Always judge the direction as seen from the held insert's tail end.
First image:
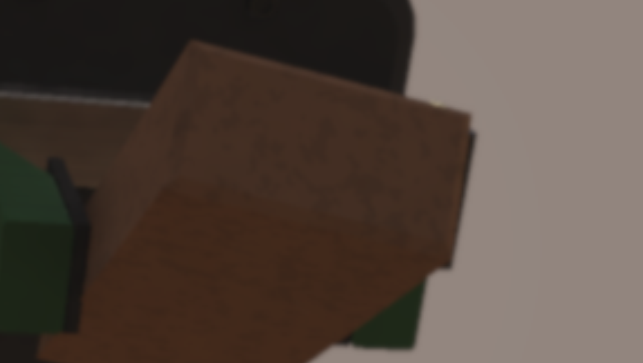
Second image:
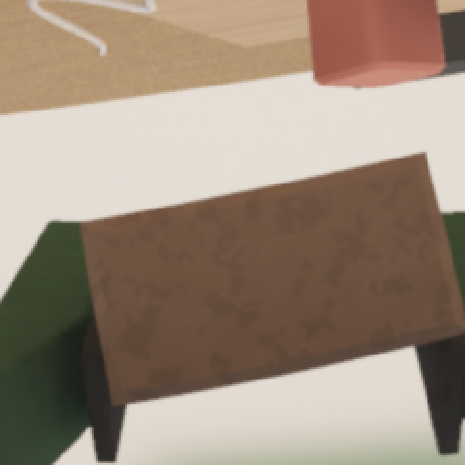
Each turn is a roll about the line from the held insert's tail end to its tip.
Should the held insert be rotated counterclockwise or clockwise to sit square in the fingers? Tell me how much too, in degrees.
Clockwise, 11 degrees
